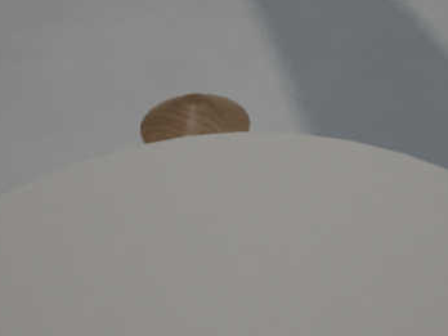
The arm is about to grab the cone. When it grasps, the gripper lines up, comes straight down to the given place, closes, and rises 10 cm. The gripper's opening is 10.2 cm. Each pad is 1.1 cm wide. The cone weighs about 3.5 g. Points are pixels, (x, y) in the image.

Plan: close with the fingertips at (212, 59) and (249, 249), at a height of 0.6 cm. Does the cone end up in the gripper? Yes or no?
No
